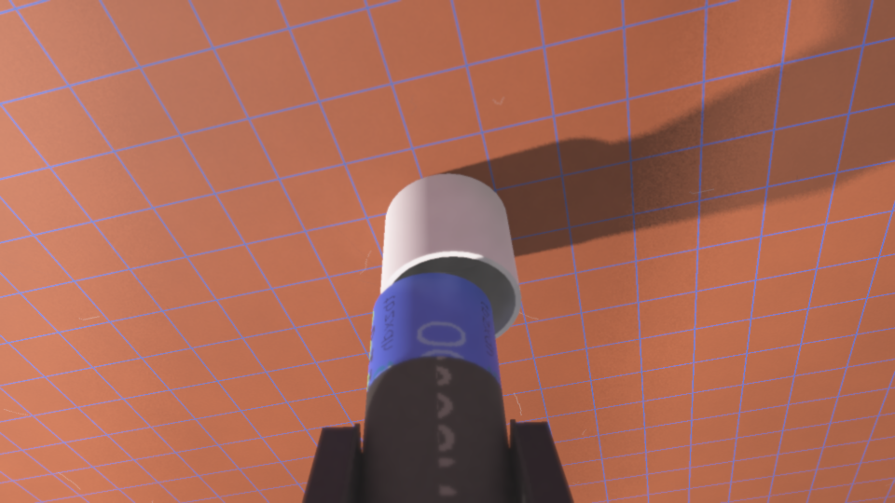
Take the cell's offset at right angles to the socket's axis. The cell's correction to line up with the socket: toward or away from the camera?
Toward
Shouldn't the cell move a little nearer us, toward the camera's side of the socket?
Yes
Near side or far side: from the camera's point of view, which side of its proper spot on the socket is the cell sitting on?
Far side
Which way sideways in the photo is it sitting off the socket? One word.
left
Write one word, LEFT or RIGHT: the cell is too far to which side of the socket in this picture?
LEFT
